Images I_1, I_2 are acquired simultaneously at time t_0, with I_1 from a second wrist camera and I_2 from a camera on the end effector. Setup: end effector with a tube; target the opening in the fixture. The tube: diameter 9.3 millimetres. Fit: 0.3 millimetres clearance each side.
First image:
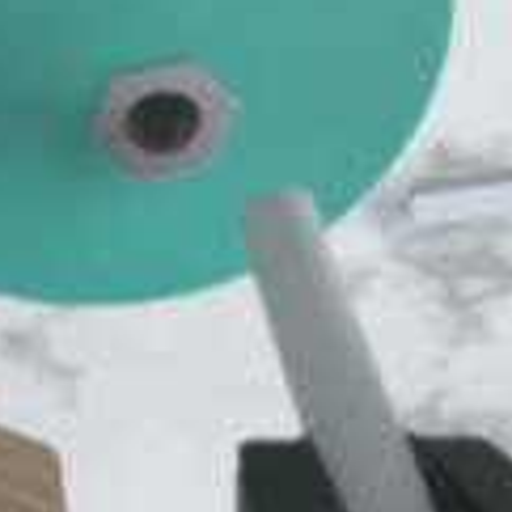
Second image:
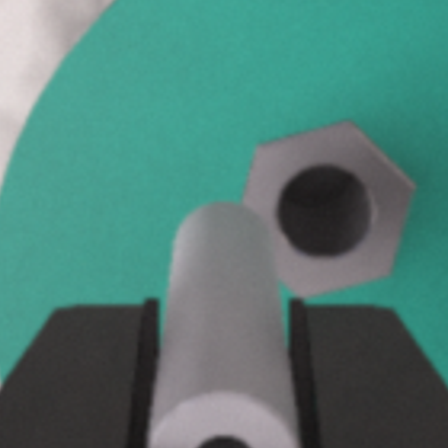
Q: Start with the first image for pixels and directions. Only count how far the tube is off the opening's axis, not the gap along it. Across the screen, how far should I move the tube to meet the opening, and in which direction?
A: 10 mm to the left
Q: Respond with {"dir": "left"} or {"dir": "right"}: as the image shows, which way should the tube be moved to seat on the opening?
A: {"dir": "left"}
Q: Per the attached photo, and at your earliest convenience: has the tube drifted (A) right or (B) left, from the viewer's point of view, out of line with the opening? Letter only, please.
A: A
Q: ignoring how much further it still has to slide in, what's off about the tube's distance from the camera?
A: it's too far
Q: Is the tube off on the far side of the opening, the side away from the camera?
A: Yes
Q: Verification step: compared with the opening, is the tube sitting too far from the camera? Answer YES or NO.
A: YES
